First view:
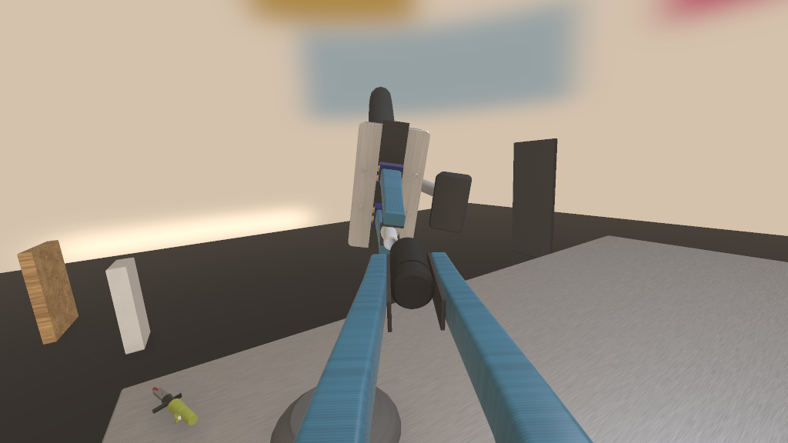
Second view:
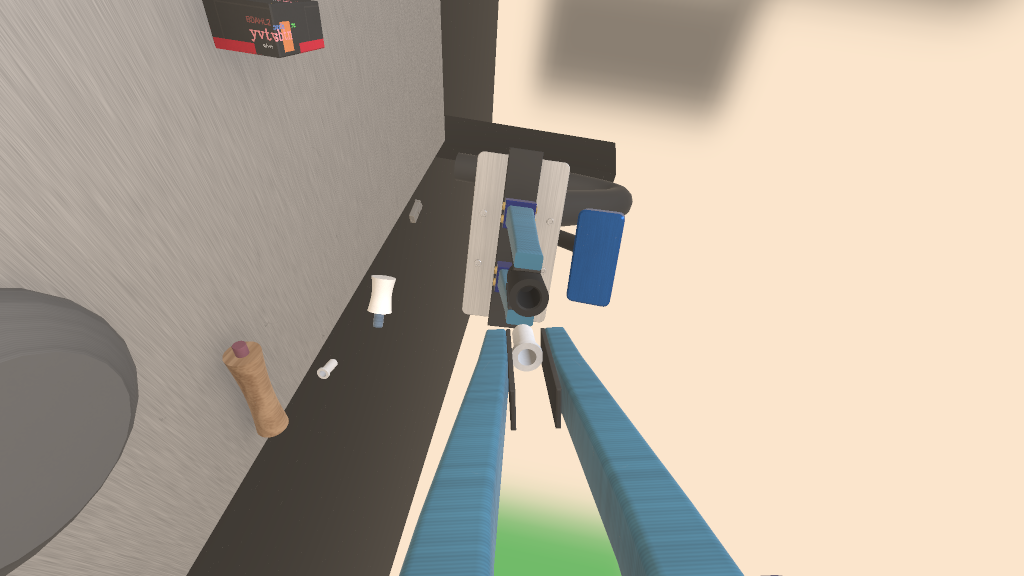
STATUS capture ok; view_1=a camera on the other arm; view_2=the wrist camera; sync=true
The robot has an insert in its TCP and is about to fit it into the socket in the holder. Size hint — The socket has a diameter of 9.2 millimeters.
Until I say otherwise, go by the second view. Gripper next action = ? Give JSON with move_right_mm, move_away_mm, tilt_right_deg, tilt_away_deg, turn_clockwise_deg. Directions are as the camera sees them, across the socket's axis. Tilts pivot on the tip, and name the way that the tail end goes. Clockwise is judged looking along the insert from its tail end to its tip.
{"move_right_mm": 5.0, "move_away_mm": -5.9, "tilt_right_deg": -1, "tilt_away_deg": -2, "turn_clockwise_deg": 0}
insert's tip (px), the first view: [390, 243]
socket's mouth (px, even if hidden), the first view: [407, 253]
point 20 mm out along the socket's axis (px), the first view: [404, 237]
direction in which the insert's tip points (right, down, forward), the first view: [0.05, 0.34, -0.94]
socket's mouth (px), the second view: [529, 298]
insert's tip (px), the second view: [522, 333]
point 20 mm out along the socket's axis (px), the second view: [533, 316]
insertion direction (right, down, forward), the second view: [-0.03, -0.30, 0.95]
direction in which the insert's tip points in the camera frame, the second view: [-0.05, -0.33, 0.94]
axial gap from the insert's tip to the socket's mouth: 19.7 mm
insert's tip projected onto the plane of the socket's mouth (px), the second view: [519, 314]
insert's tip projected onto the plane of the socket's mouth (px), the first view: [391, 259]

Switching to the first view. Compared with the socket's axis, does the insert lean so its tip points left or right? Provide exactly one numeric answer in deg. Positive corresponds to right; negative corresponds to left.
+2
